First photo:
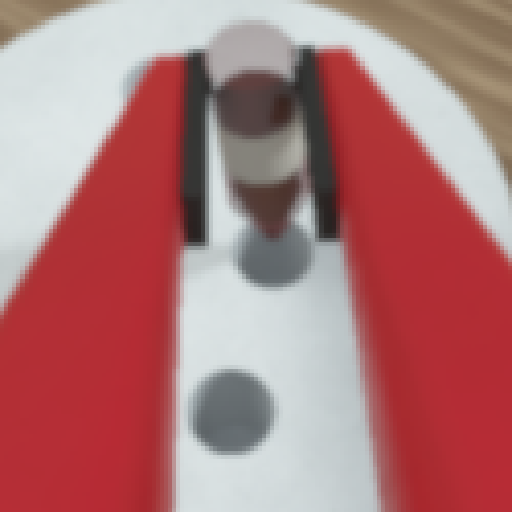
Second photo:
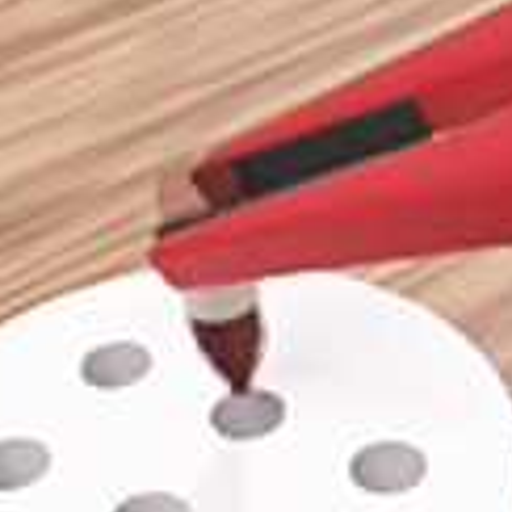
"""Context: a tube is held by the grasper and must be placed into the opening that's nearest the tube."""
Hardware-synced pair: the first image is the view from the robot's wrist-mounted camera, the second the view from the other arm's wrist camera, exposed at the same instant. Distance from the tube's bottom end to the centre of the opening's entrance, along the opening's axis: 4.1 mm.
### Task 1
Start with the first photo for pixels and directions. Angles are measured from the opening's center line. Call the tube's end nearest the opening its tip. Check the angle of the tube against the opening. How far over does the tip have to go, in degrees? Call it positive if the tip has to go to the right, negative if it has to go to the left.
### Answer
-3°
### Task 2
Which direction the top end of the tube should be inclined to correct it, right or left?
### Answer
It should be inclined to the right.
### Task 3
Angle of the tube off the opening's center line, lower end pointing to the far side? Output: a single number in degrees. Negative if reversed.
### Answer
-2
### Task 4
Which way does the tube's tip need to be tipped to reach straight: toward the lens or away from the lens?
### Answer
Away from the lens, by 2°.
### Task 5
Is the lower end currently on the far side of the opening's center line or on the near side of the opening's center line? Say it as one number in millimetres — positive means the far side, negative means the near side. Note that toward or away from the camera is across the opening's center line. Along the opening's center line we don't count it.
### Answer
0.6
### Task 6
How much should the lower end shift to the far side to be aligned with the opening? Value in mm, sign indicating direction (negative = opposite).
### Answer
-0.6
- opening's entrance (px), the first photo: (272, 251)
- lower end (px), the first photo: (274, 231)
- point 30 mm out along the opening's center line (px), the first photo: (266, 120)
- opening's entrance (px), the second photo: (247, 414)
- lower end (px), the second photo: (241, 391)
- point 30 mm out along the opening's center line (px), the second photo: (224, 246)
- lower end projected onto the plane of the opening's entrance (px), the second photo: (244, 412)
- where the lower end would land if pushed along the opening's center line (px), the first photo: (274, 247)
